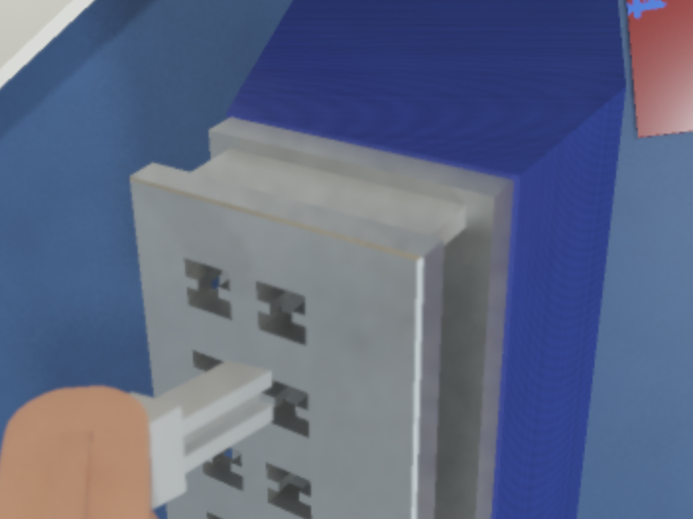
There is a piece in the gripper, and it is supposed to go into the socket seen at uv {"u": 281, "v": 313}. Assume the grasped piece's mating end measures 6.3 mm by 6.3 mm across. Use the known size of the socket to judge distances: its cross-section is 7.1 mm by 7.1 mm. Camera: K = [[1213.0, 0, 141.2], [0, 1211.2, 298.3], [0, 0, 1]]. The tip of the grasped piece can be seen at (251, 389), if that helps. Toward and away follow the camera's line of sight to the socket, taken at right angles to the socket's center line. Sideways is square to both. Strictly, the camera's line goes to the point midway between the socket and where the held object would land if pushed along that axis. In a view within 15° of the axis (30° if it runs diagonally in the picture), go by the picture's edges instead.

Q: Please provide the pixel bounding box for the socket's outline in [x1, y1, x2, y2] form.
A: [256, 281, 305, 345]

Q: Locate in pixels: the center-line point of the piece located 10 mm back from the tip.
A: (199, 418)

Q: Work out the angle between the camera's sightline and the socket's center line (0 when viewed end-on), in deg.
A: 47

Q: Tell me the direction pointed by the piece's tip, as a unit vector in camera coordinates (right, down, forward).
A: [0.65, -0.28, 0.71]

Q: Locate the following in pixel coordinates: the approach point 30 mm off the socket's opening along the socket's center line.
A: (121, 439)

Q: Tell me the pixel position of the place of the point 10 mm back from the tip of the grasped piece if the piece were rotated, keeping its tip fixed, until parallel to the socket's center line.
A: (199, 432)

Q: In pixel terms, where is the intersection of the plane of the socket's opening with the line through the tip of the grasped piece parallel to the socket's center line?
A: (300, 348)

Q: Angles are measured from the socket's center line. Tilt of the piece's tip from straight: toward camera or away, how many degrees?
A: Away, 8°

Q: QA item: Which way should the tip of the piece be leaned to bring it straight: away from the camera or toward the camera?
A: The tip should be leaned 8° toward the camera.

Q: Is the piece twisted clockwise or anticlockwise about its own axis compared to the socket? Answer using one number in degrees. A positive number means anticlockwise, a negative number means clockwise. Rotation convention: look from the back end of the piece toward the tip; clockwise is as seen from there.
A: 7

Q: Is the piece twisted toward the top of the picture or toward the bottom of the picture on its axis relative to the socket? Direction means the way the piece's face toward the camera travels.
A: up

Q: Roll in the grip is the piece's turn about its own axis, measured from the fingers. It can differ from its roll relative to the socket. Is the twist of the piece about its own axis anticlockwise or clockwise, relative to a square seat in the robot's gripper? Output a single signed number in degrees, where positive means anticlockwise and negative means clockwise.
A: 7
